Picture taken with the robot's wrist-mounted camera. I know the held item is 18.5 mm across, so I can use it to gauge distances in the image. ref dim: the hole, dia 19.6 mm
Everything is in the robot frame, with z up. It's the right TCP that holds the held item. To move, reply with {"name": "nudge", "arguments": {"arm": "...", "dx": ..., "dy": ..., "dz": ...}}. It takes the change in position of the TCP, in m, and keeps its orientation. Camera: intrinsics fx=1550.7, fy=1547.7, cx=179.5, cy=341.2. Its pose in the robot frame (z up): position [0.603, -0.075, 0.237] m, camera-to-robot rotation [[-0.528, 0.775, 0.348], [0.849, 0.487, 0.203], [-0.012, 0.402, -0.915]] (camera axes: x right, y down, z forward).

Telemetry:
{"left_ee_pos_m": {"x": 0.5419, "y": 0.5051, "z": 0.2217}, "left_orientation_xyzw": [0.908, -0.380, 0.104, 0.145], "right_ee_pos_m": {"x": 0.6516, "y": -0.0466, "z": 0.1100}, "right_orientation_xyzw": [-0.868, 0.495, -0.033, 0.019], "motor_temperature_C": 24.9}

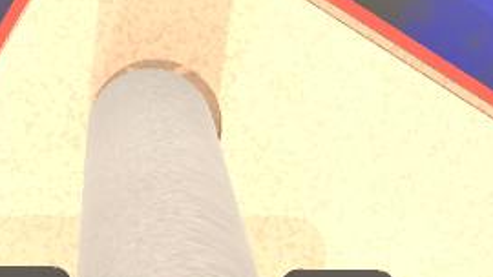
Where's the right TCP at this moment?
{"x": 0.6516, "y": -0.0466, "z": 0.1100}

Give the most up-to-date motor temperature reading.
24.9 C

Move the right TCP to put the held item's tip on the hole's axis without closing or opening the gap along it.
{"name": "nudge", "arguments": {"arm": "right", "dx": -0.0008, "dy": 0.0005, "dz": -0.0001}}

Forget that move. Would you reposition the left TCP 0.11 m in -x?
{"name": "nudge", "arguments": {"arm": "left", "dx": -0.1100, "dy": 0.0000, "dz": 0.0000}}
